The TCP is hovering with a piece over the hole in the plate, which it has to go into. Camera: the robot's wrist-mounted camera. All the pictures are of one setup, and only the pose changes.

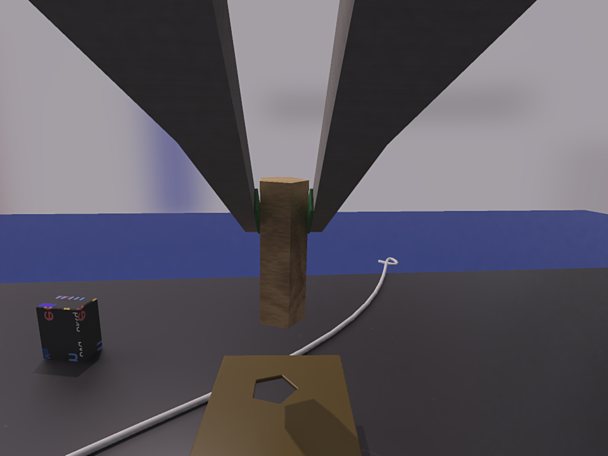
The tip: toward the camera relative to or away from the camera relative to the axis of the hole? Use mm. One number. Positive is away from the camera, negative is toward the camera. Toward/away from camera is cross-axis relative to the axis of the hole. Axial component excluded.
+0.6
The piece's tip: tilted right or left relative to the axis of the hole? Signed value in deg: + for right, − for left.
-1
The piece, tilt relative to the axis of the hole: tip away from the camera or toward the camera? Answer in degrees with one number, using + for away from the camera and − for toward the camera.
+3
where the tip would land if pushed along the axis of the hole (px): (280, 387)
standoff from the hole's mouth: 29.7 mm

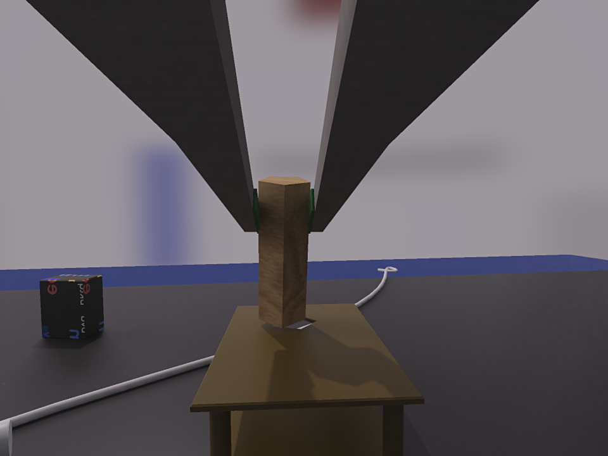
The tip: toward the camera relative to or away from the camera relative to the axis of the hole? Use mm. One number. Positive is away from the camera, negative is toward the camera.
-0.9
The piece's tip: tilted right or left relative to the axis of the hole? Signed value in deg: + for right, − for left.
-2
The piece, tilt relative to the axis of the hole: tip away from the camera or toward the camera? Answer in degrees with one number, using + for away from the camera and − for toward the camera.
+14
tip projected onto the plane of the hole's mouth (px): (282, 322)
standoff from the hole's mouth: 2.7 mm

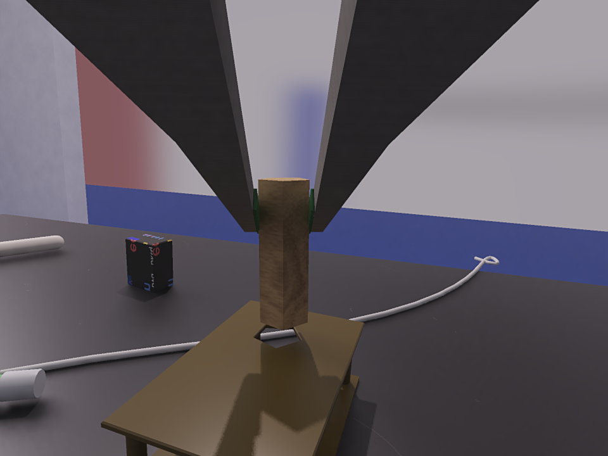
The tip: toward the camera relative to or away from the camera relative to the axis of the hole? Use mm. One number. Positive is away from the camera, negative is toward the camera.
-1.0
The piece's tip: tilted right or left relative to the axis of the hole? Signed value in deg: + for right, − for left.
+2
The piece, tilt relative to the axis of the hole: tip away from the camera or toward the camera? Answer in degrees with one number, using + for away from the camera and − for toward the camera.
-1
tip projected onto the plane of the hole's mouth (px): (283, 336)
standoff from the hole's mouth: 7.0 mm

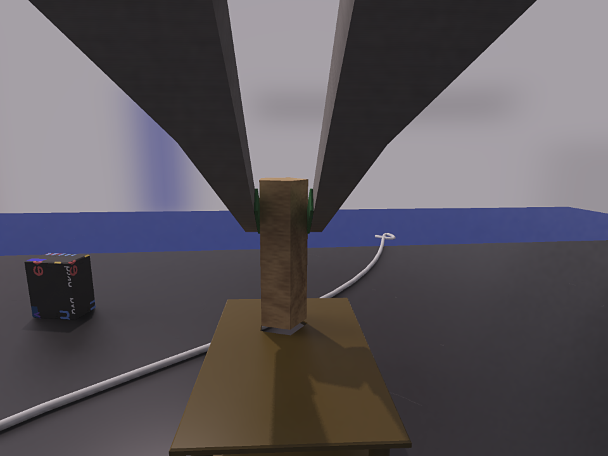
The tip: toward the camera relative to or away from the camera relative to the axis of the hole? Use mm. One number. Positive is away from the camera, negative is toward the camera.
0.0
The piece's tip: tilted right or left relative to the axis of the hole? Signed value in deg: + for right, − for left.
0
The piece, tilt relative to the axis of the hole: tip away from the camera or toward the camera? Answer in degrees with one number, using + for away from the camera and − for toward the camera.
0
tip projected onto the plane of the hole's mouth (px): (282, 323)
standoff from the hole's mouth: 1.8 mm

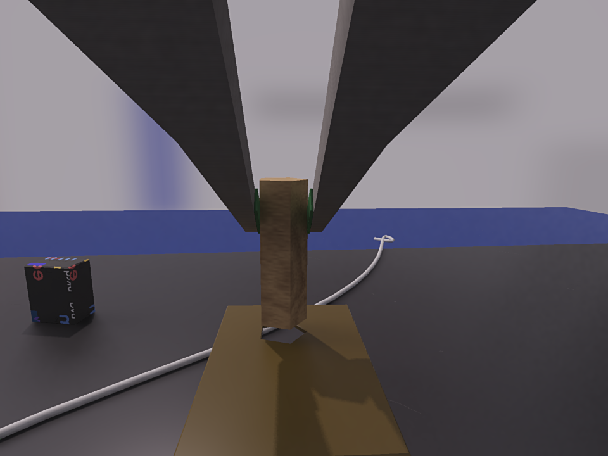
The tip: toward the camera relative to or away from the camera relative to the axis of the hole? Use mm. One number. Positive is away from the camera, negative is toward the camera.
+0.1
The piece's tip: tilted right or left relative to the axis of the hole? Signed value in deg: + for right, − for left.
0
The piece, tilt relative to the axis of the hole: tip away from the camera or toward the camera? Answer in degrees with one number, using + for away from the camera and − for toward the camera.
0
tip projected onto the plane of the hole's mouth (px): (282, 331)
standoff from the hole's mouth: 4.9 mm

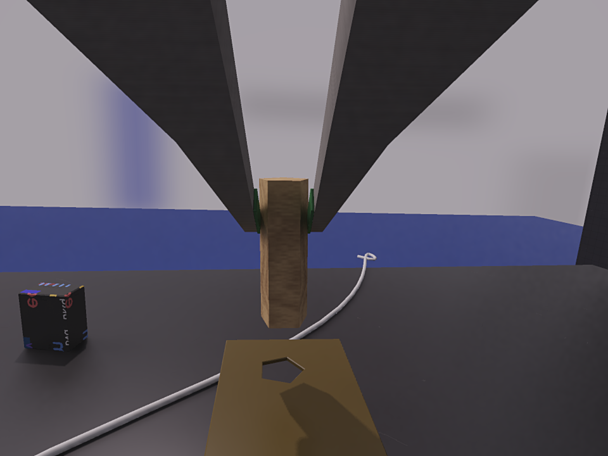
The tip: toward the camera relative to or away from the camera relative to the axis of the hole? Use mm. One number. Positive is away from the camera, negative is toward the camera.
-5.3
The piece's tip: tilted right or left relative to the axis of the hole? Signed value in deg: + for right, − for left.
+2
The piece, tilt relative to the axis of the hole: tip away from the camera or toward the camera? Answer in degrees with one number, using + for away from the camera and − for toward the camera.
0
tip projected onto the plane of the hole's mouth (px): (281, 377)
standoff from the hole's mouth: 24.3 mm

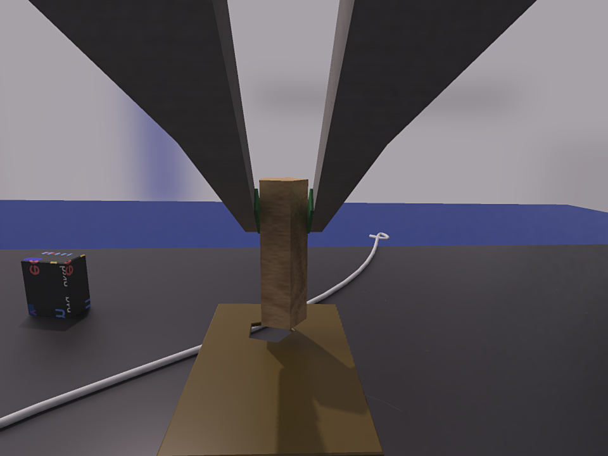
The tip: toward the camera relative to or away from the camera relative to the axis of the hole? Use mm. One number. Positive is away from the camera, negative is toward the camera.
-4.0
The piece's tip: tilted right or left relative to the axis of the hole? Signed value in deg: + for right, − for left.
+1
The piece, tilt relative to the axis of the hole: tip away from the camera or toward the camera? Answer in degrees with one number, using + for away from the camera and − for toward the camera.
-1
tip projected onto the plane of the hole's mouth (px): (281, 335)
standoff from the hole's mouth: 6.8 mm

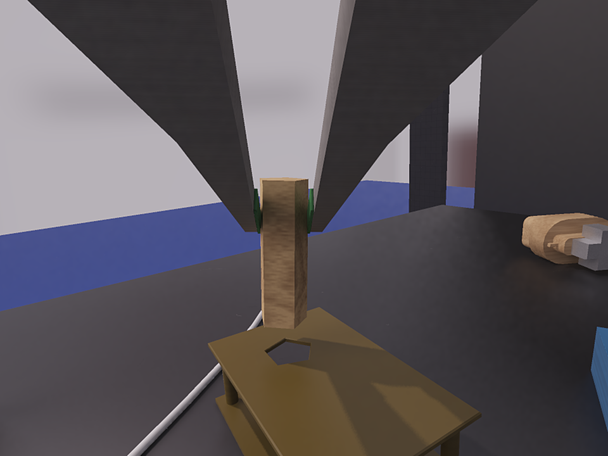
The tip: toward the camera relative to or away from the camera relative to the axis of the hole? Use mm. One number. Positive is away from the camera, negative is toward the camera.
+3.0
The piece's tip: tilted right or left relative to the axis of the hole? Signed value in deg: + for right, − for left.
-4
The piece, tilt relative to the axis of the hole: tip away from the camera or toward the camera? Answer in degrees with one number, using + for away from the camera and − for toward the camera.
-2
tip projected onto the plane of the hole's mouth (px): (285, 346)
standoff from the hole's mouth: 11.6 mm
